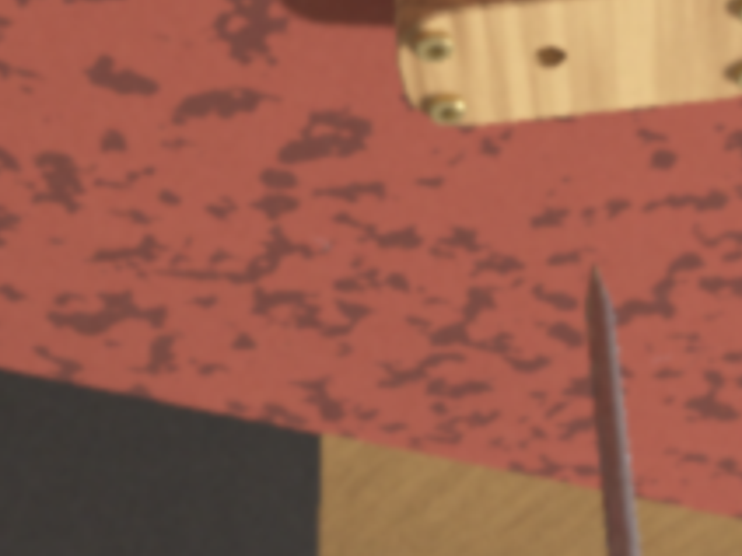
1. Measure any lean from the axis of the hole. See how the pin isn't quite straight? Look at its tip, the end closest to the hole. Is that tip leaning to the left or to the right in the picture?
Right

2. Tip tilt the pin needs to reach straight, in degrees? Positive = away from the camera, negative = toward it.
+2°

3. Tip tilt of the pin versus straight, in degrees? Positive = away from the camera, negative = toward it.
-2°

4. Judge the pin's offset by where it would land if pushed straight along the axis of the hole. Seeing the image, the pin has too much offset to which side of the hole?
The right

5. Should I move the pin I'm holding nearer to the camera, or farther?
I should move it nearer.
